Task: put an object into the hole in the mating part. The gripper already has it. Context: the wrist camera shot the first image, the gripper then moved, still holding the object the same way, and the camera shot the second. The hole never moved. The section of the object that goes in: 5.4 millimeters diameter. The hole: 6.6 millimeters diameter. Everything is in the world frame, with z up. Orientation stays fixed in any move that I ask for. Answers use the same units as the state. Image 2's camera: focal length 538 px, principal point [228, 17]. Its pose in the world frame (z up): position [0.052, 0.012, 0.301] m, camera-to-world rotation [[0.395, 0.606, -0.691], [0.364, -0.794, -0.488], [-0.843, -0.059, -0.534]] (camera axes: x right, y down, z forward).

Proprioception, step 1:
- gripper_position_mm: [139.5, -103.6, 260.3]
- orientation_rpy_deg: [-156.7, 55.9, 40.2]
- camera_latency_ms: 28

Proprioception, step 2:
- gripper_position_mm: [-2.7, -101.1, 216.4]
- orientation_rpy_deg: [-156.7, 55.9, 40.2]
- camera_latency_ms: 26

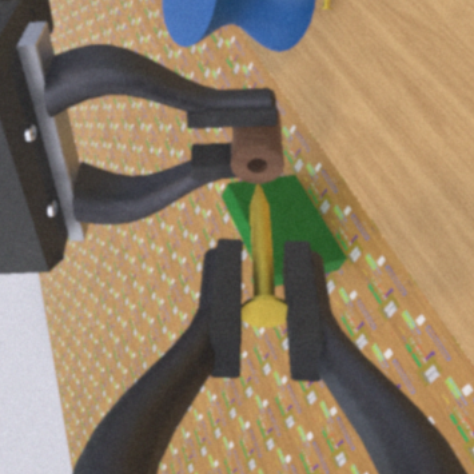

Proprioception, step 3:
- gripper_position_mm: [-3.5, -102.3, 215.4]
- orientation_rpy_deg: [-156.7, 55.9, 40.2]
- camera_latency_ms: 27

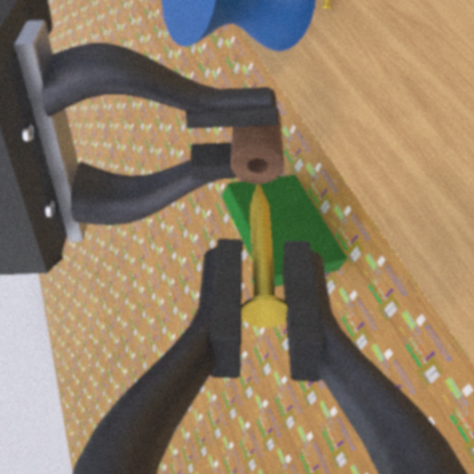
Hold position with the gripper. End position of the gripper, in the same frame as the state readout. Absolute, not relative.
[-3.5, -102.3, 215.4]

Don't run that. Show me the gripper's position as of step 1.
[139.5, -103.6, 260.3]

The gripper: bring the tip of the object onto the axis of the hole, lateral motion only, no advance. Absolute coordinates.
[-3.0, -105.0, 214.4]
